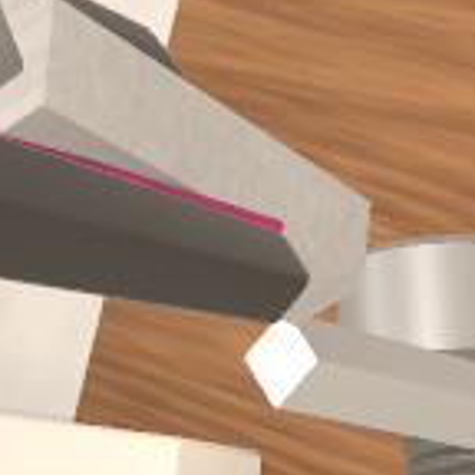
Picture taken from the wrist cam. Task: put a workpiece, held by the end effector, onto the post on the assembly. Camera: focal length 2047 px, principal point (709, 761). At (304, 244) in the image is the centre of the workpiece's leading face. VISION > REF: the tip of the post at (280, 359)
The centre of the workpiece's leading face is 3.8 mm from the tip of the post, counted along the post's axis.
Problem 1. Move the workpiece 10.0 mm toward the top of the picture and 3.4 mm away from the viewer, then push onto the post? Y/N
No. That move goes the wrong way. Swing the workpiece's tail end 7° toward the bottom of the picture and 12° away from the viewer, pivoting on its leading end. Twist it 11° anticlockwise, as seen from its tail end. Move the workpiece 10.0 mm toward the bottom of the picture and 3.4 mm away from the viewer. Then push it straight on.
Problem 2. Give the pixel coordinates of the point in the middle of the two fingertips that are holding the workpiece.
(221, 176)
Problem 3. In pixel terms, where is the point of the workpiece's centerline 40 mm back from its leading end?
(8, 75)
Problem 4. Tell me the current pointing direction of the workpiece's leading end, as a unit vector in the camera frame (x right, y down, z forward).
[0.31, 0.04, 0.95]
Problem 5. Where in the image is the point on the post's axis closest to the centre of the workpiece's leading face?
(250, 351)
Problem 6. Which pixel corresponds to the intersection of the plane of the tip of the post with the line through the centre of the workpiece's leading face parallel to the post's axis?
(334, 254)
